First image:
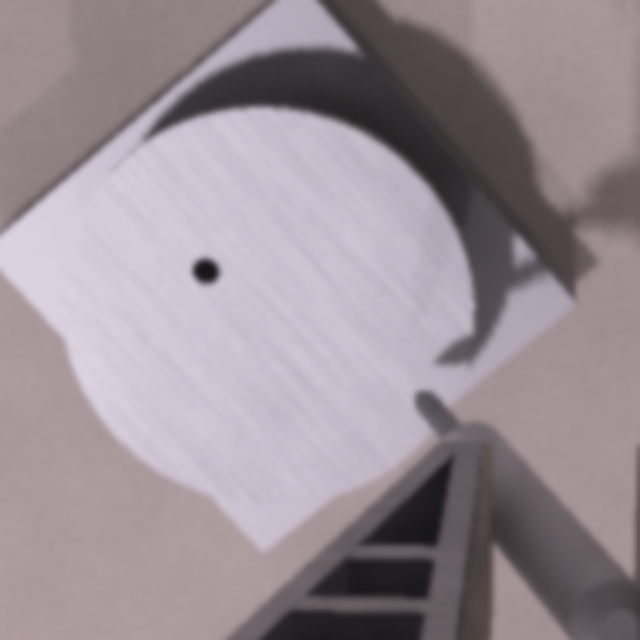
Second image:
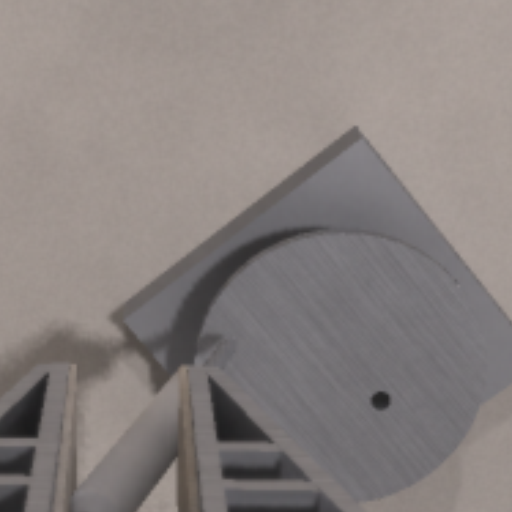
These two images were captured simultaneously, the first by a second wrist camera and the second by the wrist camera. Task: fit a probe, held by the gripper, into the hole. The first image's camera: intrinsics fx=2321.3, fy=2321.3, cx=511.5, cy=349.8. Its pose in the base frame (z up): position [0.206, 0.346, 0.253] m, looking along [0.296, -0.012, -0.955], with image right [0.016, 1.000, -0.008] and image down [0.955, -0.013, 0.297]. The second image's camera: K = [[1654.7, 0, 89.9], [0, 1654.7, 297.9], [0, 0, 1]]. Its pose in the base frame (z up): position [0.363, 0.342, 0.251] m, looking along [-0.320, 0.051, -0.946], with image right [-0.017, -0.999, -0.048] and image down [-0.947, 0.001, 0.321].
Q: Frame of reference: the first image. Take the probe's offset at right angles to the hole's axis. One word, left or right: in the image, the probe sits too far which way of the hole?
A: right

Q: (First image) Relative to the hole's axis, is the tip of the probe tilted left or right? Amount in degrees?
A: left, 16°

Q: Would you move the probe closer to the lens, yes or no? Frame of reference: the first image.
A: Yes

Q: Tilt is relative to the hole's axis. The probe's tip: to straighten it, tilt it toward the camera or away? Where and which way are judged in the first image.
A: Toward, by 6°.

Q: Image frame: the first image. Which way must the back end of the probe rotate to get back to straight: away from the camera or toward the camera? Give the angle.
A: Away from the camera, 6°
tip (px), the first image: (417, 392)
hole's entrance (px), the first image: (206, 271)
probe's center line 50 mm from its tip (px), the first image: (567, 570)
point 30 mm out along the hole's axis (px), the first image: (162, 358)
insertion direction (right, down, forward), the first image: [0.01, -0.30, 0.95]
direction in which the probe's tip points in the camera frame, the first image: [-0.29, -0.28, 0.92]
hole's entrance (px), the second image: (380, 400)
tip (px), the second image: (235, 338)
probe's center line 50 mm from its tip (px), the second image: (123, 479)
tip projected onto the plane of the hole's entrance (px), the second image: (234, 326)
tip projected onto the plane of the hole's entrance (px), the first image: (419, 376)

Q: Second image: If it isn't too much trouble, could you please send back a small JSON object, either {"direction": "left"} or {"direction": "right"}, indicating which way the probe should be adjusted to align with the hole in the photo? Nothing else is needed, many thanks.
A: {"direction": "right"}

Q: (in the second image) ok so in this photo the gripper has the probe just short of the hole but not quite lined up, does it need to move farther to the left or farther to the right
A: farther to the right
